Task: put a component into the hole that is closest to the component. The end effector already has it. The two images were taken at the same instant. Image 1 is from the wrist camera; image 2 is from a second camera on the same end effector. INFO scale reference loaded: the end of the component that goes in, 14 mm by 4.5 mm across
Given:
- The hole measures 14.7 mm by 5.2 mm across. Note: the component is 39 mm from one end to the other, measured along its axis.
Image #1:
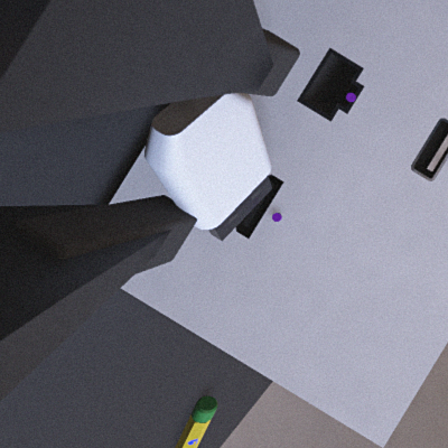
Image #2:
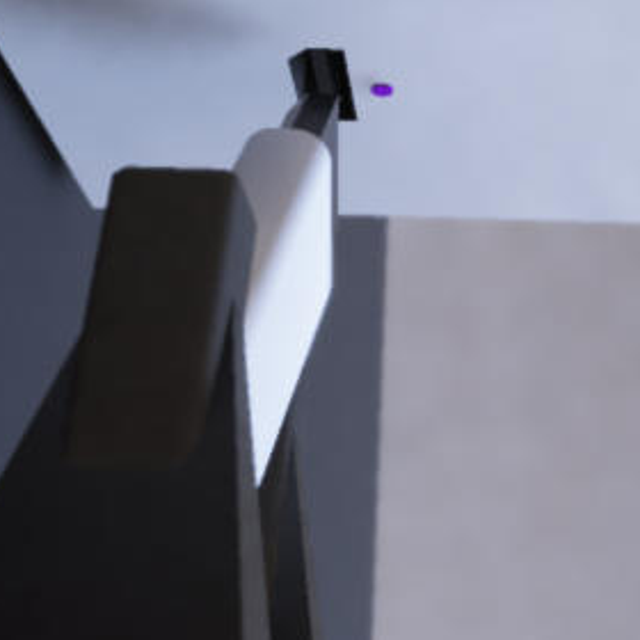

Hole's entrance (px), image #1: (256, 204)
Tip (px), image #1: (239, 209)
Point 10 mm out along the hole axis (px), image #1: (232, 210)
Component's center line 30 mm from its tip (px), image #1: (204, 134)
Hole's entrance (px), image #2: (322, 86)
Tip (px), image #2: (313, 160)
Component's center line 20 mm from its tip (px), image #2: (254, 295)
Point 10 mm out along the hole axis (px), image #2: (310, 187)
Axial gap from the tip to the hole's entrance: 7 mm
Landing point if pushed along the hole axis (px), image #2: (322, 86)
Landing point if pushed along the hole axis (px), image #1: (256, 204)
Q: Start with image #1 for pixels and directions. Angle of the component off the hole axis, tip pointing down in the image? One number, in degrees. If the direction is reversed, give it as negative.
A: 26
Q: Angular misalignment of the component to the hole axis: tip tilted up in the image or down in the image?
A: Down
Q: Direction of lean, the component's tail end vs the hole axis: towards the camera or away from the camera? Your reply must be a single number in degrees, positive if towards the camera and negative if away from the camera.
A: 23
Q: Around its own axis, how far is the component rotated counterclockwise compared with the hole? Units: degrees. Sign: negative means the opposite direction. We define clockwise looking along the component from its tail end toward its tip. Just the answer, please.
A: 0
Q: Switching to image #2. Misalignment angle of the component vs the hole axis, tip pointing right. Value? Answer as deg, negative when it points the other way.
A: 9
